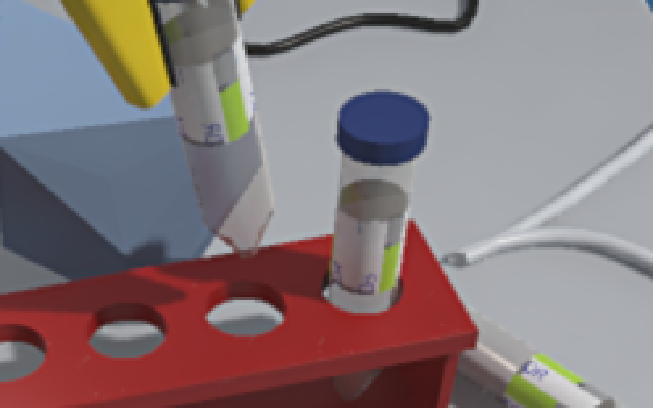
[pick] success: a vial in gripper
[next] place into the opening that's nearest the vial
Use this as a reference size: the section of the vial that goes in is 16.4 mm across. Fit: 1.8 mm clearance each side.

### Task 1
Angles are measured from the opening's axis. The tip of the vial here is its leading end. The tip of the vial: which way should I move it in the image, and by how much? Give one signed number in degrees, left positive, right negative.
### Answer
10°
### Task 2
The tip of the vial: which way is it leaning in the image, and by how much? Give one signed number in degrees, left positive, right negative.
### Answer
-10°
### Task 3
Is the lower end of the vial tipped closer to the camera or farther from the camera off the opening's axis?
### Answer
Farther
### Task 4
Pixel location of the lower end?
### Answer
[247, 250]
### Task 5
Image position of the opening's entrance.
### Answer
[245, 307]
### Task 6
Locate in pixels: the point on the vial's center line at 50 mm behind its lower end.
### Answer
[210, 94]
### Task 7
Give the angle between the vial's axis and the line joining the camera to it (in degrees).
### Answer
41 degrees
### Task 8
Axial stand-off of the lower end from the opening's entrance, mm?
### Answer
17.9 mm
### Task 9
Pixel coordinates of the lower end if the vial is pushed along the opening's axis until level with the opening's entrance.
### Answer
[245, 307]
